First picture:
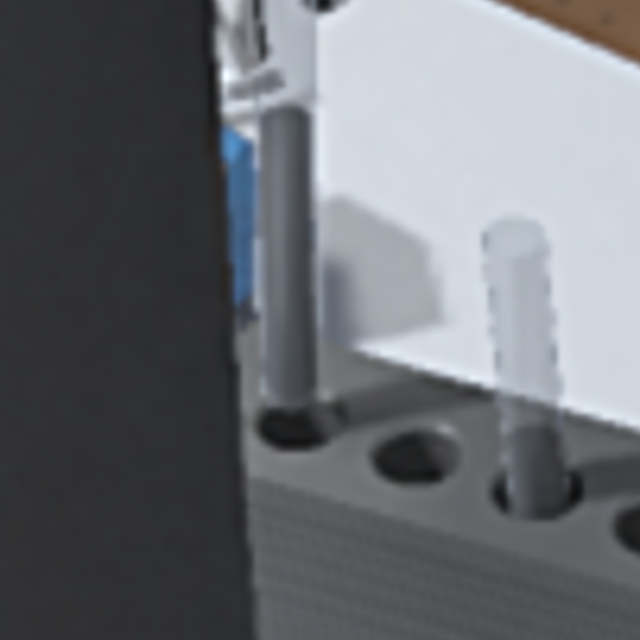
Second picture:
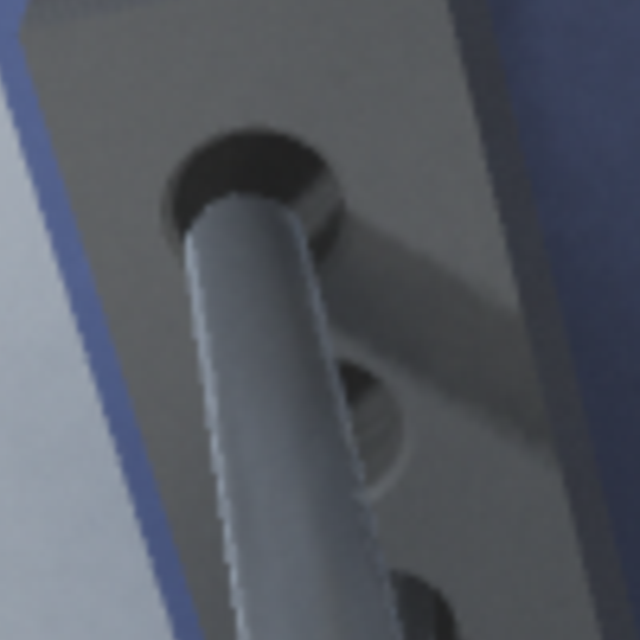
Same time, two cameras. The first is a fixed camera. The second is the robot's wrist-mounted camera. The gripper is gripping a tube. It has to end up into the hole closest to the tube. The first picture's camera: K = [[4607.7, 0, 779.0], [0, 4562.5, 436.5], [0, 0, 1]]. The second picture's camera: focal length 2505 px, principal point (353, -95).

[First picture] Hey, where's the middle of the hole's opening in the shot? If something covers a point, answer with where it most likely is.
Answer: (300, 420)
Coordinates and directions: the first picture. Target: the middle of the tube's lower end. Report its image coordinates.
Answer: (290, 394)
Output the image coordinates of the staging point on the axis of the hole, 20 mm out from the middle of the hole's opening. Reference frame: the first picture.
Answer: (285, 311)
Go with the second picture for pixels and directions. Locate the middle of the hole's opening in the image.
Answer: (258, 214)
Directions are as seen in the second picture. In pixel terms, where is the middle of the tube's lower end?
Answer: (244, 242)
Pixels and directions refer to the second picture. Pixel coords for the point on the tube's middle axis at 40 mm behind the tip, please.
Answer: (311, 590)
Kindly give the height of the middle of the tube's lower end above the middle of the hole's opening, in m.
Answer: 0.005 m
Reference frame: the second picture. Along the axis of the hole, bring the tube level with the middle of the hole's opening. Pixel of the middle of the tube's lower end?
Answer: (247, 208)
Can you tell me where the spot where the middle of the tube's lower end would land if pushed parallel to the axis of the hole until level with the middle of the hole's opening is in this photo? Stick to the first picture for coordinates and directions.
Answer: (294, 421)
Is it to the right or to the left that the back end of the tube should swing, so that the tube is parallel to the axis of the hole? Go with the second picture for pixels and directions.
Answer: Left
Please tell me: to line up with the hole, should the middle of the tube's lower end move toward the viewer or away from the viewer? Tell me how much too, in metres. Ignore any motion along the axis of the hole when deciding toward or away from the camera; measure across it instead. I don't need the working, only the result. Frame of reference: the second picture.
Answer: 0.000 m
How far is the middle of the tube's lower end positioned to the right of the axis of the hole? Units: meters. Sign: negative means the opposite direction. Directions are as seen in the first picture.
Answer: -0.001
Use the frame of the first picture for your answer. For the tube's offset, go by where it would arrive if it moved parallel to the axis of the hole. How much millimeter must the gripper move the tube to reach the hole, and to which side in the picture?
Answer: 1 mm to the right
